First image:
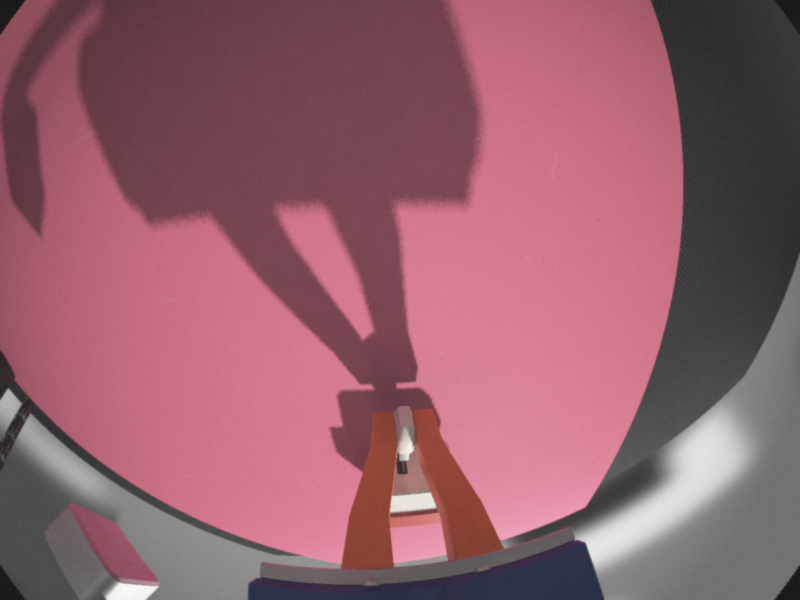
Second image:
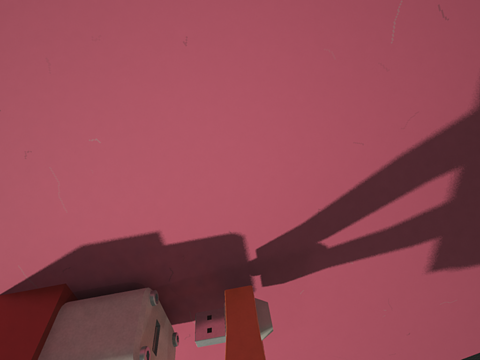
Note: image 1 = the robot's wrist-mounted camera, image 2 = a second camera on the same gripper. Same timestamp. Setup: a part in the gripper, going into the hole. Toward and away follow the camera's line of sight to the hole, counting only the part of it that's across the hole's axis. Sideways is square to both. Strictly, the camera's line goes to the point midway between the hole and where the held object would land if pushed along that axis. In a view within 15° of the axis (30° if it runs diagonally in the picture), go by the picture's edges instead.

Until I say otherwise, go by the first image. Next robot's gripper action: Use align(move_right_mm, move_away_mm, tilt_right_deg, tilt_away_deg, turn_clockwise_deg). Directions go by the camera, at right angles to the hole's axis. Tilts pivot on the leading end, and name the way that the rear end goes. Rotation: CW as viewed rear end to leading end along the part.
align(0.1, 0.0, 0, 0, 0)

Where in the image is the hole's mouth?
(401, 463)

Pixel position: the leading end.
(402, 449)

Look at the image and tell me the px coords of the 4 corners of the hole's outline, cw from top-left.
(395, 453), (405, 453), (408, 474), (397, 474)

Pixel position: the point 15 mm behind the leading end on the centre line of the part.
(403, 434)

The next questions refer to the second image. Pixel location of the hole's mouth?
(156, 337)

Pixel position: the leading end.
(196, 329)

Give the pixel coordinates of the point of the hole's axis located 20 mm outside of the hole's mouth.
(206, 328)

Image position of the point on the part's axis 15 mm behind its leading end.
(233, 322)

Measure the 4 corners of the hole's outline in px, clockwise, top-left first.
(156, 318), (160, 325), (156, 357), (152, 350)

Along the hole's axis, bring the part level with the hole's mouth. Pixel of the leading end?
(156, 336)

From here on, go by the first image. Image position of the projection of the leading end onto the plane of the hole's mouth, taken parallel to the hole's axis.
(401, 463)
